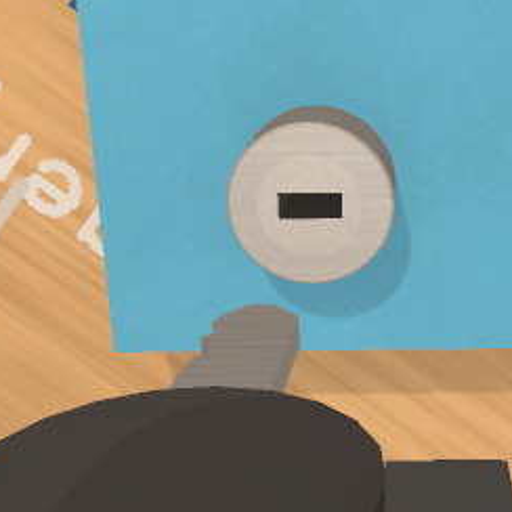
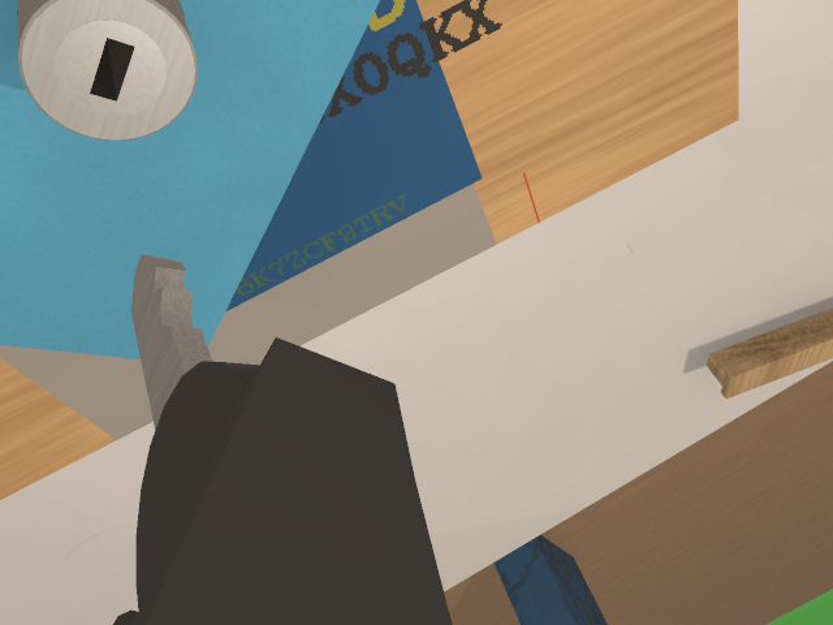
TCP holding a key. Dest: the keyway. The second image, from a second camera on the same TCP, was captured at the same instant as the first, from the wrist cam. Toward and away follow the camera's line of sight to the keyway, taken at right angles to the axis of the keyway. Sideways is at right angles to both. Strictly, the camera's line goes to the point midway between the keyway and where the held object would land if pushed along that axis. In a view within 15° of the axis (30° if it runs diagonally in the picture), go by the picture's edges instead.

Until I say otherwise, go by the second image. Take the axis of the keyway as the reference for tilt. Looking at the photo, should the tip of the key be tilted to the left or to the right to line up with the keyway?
To the right.
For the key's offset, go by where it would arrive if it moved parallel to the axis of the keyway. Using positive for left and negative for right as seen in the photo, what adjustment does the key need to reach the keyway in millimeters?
+0.7 mm
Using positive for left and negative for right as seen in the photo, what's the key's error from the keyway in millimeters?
-0.7 mm
